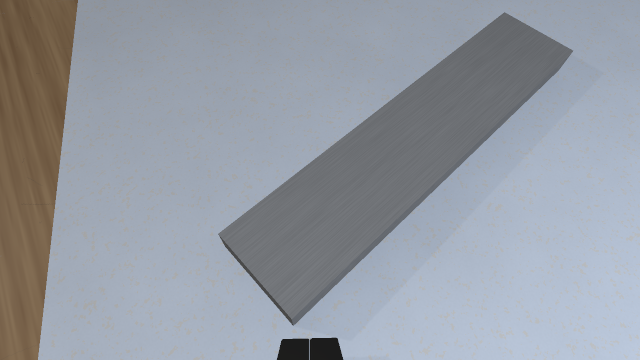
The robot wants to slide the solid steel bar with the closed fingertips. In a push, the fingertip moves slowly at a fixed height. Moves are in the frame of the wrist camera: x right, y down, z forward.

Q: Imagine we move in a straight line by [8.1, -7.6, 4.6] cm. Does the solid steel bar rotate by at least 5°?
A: No.

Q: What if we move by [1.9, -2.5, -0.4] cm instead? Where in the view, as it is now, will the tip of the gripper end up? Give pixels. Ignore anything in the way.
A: [366, 282]
